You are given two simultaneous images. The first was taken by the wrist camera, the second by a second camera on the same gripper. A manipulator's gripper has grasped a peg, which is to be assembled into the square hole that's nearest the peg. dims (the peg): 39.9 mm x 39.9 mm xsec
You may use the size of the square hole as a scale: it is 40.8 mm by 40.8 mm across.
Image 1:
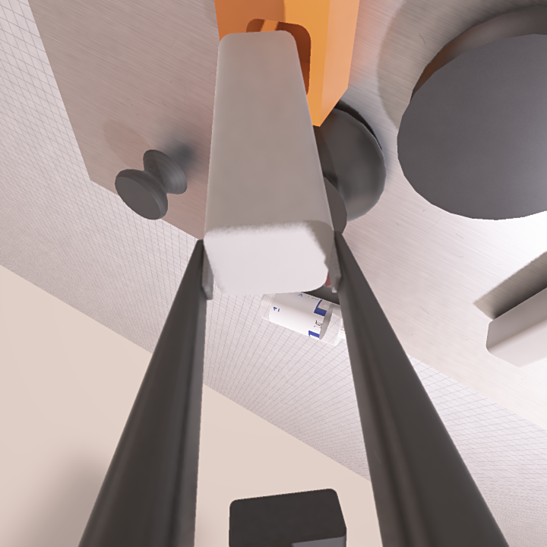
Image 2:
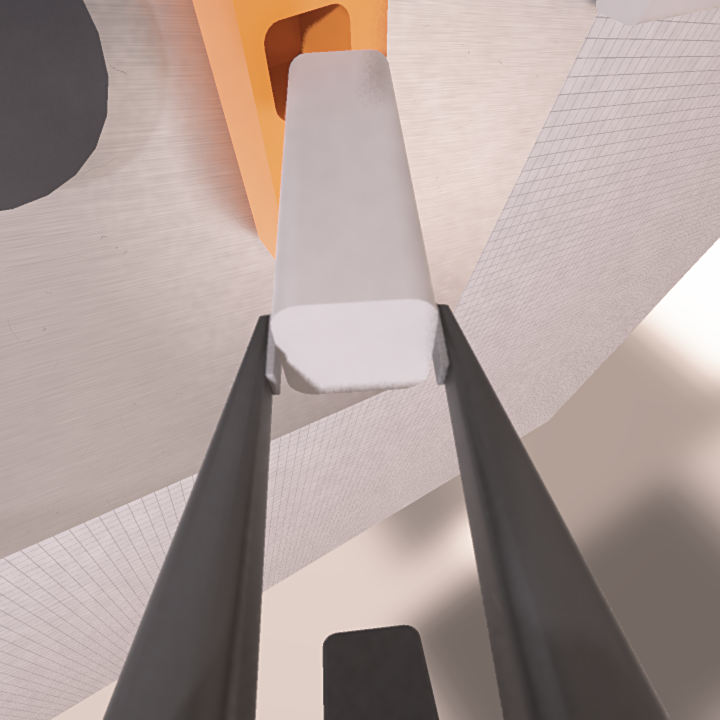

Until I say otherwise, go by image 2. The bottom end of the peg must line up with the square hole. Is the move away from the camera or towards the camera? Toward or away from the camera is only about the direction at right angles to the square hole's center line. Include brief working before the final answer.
Image 2: tip at (341, 104), square hole at (311, 66)
Image 1: tip at (258, 73), square hole at (278, 61)
Let g be the gap along the axis, d the offset away from image 2's camera, and s the offset downward in image 2
s ≈ 3.9 mm
In image 2 it looks 17.2 mm out along the axis: 0.58 g + 0.81 d - 0.01 s = 17.2
In image 1 it looks -2.3 mm across the axis (down is positive): -1.0 d + 0.01 s = -2.3
Solving: g = 26.5 mm, d = 2.3 mm
=> Towards
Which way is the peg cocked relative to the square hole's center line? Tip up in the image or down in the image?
Up
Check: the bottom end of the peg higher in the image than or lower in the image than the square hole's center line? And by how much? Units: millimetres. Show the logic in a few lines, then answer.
Tip at (341, 104), square hole at (311, 66)
Gap along the axis ≈ 26.5 mm
Pushed straight in, it lands at (310, 77)
Its miss has a component of 9.7 px down in the image
Scale that way ≈ 2.48 px/mm
Offset = 9.7 / 2.48 = 3.9 mm
=> 3.9 mm lower
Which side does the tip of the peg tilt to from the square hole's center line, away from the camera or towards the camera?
Away
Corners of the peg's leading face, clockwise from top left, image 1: (216, 34), (296, 29), (294, 106), (227, 110)
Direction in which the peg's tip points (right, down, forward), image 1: [-0.05, -0.82, 0.57]
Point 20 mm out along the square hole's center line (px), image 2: (335, 86)
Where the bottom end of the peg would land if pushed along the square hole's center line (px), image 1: (279, 53)
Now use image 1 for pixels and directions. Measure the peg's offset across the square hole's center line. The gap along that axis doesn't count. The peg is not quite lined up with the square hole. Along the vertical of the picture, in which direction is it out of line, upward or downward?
Upward
